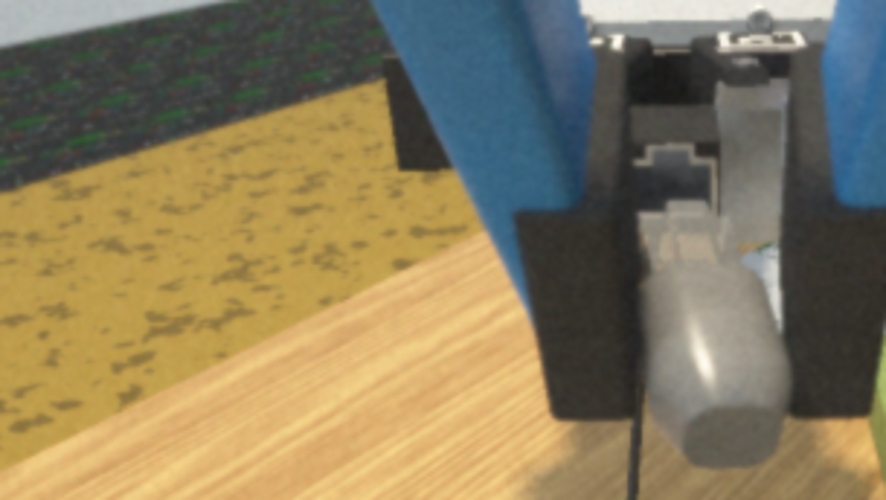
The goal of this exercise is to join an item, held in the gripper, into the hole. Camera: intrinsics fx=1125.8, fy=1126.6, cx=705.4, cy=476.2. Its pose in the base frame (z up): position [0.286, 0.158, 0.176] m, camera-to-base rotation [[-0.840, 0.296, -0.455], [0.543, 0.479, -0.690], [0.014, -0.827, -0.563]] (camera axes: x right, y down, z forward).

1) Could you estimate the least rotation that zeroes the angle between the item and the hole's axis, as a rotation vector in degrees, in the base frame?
[15, -8, -8]
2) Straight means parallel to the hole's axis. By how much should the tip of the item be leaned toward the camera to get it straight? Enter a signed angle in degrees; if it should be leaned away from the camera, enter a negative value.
-17.0°
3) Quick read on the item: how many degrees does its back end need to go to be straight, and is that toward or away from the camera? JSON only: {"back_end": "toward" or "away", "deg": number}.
{"back_end": "toward", "deg": 17.0}
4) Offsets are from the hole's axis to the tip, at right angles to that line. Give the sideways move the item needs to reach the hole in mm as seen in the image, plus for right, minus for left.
-1.4 mm
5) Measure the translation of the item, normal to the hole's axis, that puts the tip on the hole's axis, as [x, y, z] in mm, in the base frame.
[1.2, -0.7, -0.8]
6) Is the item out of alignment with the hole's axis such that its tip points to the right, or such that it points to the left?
left
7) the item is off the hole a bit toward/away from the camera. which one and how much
toward, 0.8 mm
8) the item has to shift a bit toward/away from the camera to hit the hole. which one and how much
away, 0.8 mm
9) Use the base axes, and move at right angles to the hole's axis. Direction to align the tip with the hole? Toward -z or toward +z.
-z
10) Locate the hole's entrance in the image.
[671, 188]
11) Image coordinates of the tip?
[681, 235]
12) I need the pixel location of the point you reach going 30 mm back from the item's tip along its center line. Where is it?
[720, 390]
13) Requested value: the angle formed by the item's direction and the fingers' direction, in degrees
82.9 deg
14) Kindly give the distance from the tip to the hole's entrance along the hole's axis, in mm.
25.0 mm
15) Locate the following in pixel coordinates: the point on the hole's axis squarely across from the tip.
[670, 241]
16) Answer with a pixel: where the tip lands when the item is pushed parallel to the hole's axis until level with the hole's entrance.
[680, 183]
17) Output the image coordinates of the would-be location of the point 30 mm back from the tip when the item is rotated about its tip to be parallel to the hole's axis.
[682, 323]
